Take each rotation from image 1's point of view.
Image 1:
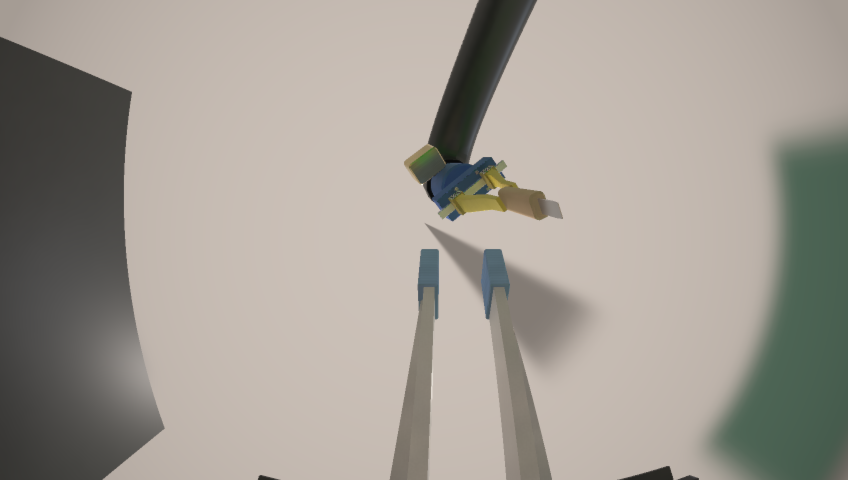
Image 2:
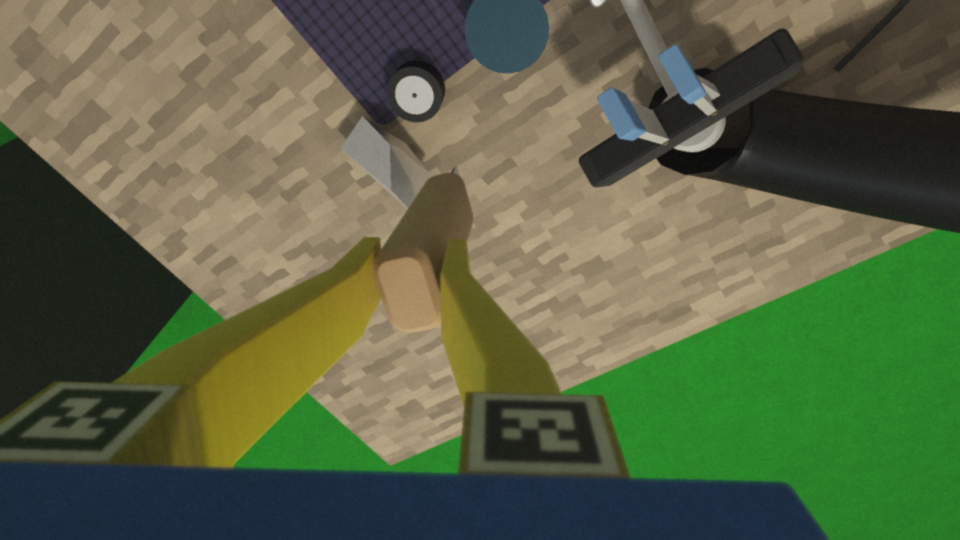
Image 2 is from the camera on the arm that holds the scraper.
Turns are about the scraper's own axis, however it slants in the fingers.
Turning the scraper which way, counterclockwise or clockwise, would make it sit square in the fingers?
counterclockwise

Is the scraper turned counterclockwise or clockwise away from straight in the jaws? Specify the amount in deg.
15° clockwise
